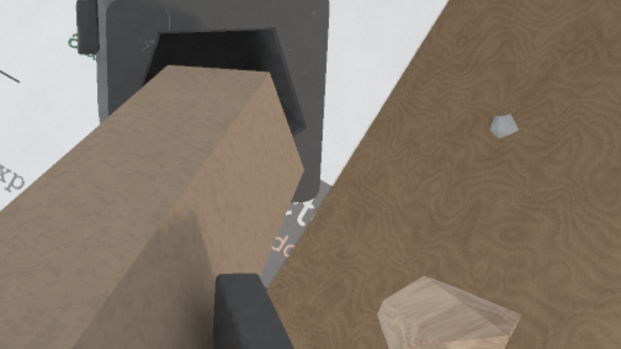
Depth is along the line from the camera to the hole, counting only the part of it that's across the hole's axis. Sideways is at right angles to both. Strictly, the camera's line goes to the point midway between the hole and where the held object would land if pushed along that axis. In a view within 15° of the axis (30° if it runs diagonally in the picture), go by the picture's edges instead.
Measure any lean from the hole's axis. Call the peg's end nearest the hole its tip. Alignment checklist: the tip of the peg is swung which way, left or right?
right
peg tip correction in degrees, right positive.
-23
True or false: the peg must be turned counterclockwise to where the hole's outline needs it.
False
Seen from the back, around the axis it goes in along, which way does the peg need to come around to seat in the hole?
Clockwise
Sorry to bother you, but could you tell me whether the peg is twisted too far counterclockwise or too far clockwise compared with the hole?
Counterclockwise
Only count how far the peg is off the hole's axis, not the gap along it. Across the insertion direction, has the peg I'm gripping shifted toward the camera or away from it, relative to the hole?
It has shifted away from the camera.
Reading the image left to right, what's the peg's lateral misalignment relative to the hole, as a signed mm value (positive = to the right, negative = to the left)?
-2.0 mm
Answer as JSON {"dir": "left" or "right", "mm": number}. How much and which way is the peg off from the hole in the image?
{"dir": "left", "mm": 2.0}
